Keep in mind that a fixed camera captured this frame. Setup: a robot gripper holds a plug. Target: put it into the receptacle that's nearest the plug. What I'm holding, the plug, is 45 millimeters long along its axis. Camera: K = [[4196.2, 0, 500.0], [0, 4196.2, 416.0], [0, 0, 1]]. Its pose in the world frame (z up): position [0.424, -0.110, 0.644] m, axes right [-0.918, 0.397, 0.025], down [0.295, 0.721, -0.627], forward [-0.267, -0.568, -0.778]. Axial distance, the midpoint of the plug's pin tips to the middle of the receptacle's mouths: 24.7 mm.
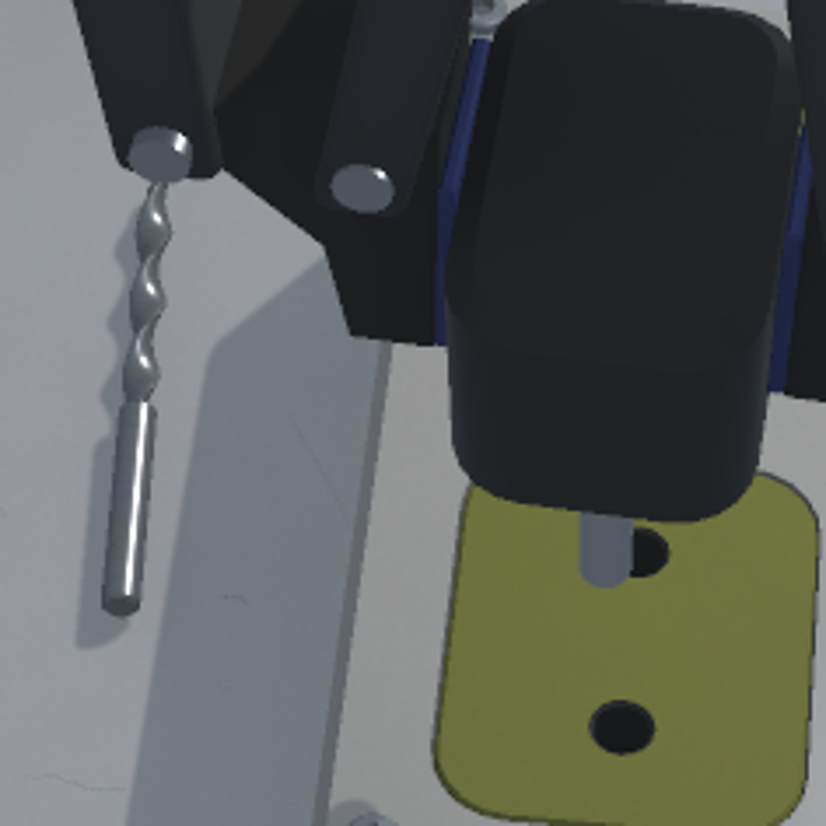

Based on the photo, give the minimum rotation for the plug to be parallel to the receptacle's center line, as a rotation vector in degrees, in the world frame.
[6, -5, 0]
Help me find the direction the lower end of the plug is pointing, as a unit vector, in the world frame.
[-0.09, -0.10, -0.99]
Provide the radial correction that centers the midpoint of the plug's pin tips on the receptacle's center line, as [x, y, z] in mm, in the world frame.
[-2.0, 0.2, 0.0]
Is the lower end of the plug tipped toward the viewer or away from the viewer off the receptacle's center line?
Away
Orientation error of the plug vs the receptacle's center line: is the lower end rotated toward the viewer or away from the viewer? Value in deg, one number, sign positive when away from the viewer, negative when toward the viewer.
7
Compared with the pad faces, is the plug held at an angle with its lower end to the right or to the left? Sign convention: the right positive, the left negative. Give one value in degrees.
1
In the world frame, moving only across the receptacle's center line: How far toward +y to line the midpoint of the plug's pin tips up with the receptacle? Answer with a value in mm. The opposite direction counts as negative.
0.2
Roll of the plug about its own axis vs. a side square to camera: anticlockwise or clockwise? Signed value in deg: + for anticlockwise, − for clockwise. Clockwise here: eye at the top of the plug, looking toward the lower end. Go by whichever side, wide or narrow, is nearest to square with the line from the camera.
-8
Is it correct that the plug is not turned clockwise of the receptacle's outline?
No
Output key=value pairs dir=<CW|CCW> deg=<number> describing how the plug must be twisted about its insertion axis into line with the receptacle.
dir=CCW deg=4
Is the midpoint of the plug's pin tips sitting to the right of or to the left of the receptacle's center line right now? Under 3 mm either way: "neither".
neither
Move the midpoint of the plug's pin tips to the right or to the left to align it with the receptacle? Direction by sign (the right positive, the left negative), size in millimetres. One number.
1.8
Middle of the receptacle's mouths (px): [629, 638]
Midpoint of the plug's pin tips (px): [622, 469]
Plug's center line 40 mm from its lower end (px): [626, 194]
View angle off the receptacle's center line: 36°
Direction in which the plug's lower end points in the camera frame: [0.02, 0.52, 0.85]
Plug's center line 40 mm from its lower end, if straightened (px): [647, 141]
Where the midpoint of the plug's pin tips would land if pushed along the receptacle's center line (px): [608, 643]
